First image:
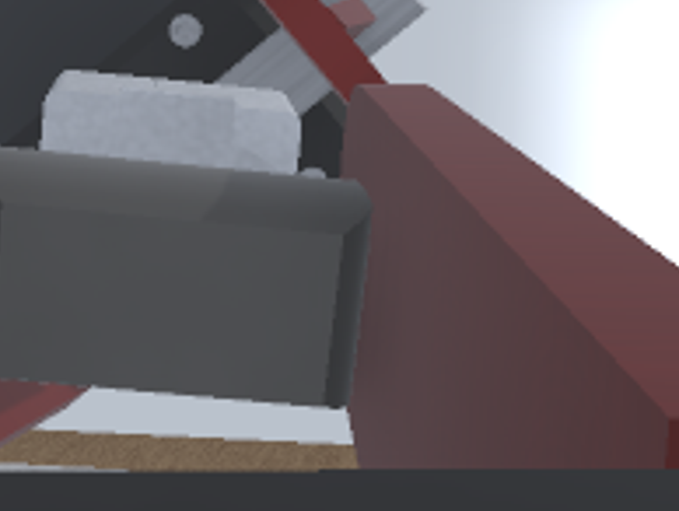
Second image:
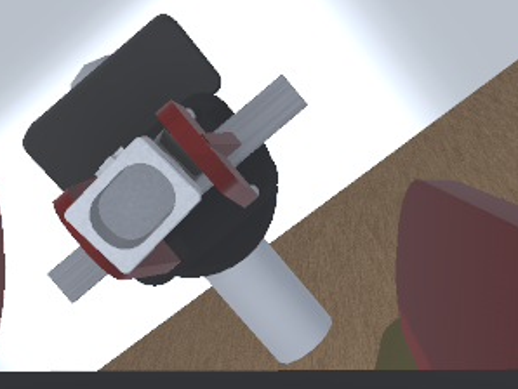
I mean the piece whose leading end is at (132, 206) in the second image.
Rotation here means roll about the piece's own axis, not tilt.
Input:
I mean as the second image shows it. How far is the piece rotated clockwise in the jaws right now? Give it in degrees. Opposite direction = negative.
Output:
-5.5
